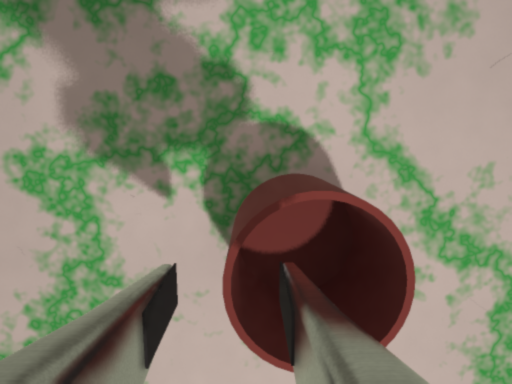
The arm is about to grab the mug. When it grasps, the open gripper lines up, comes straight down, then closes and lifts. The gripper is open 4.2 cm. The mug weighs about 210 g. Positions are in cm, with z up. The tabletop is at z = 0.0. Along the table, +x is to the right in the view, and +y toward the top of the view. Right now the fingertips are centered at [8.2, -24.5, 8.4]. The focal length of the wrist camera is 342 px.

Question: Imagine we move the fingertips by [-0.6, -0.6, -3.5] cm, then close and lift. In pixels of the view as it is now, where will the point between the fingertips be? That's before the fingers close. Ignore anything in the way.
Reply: [221, 266]

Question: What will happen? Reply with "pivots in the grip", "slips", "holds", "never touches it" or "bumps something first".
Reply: holds
